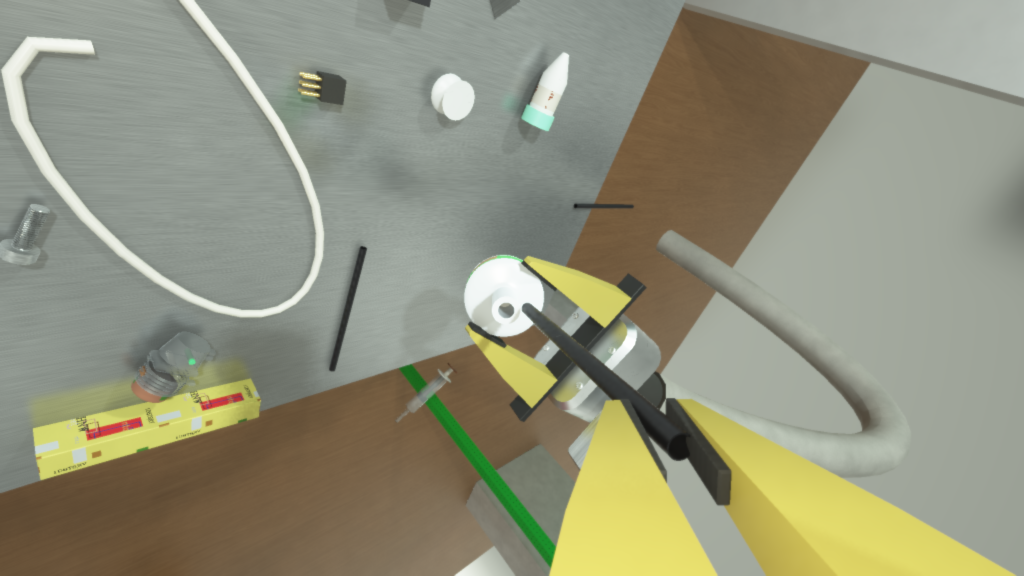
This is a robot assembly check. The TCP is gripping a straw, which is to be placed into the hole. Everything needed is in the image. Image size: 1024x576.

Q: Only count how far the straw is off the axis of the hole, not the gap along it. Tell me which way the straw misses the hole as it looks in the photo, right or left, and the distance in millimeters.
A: Right, 11 millimeters

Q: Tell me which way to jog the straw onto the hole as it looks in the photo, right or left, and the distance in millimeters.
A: Left, 11 millimeters

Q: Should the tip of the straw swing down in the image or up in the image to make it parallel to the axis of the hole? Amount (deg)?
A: 0°

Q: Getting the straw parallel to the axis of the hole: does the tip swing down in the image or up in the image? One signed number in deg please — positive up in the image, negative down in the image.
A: 0

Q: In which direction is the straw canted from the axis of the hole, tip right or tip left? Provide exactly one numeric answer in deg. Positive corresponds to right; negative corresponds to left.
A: -8

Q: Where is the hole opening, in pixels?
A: (506, 310)

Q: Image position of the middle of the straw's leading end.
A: (527, 308)

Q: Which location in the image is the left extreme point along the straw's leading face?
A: (521, 308)

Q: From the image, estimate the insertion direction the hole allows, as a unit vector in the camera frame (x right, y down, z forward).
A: [-0.05, -0.17, 0.98]

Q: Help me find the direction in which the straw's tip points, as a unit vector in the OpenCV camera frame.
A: [-0.19, -0.16, 0.97]

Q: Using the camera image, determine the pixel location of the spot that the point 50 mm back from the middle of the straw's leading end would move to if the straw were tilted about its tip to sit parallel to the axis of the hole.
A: (537, 333)

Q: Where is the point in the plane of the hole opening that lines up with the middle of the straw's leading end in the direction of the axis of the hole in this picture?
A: (527, 308)
